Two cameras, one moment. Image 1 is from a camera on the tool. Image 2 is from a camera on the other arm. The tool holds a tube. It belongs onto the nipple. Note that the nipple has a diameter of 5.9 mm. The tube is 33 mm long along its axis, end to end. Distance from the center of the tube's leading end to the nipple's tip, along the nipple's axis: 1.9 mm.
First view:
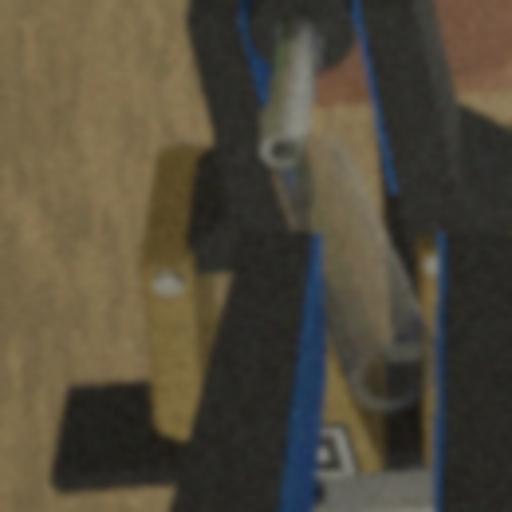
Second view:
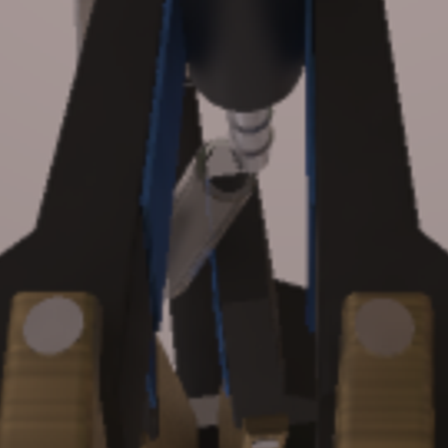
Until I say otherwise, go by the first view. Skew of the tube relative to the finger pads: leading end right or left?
Left
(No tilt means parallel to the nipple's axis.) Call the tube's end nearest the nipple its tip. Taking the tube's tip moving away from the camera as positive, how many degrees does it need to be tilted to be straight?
-6°
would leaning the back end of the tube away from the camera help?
yes
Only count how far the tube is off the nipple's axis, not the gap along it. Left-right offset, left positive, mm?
-3.4 mm
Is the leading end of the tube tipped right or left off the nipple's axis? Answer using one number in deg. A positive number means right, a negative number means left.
-18
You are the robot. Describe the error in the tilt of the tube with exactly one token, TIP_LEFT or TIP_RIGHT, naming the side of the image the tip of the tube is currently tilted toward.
TIP_LEFT
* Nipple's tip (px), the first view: (281, 151)
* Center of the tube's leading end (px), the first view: (310, 164)
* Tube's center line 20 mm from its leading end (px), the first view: (358, 280)
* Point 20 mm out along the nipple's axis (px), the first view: (261, 277)
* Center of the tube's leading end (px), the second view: (227, 168)
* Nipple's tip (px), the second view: (252, 156)
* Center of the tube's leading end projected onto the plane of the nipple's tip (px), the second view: (226, 161)
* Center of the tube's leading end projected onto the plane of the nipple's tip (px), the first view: (312, 154)
